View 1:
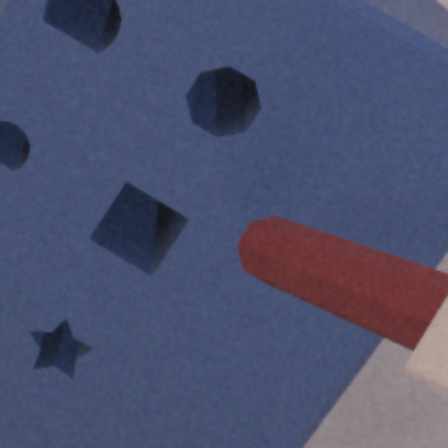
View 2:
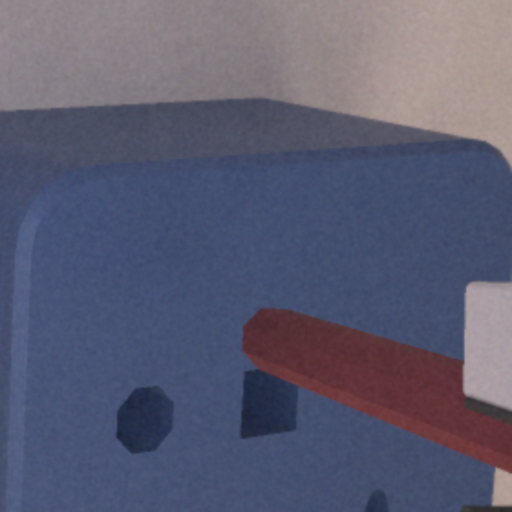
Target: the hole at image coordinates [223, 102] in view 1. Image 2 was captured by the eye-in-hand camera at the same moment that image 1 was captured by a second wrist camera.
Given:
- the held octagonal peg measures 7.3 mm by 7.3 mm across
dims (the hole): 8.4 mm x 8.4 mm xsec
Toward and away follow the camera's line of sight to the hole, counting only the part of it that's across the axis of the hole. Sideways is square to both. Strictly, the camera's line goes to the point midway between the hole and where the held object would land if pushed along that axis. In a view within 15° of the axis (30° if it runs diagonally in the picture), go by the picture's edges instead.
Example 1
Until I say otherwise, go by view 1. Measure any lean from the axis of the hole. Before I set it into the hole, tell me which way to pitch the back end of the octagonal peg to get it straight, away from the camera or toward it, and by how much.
Away from the camera by 11°
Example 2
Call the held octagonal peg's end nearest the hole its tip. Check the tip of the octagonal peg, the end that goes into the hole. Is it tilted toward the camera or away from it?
Away from it
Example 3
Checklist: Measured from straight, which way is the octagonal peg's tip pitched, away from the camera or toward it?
The tip is pitched 11° away from the camera.
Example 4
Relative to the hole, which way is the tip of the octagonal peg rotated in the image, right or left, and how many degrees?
Left, 19 degrees
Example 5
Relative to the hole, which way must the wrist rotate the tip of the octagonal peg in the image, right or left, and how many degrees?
Right, 19 degrees
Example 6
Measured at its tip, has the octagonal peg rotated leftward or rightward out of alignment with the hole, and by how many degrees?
Leftward, 19°
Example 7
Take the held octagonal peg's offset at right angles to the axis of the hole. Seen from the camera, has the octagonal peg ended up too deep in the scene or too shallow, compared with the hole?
Too deep
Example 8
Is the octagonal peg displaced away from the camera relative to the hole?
Yes
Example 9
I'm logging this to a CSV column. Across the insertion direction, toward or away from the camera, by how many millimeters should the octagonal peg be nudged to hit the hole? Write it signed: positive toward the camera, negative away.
15.3
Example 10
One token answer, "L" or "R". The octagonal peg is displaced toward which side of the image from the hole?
R
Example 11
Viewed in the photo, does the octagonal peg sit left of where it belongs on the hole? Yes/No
No
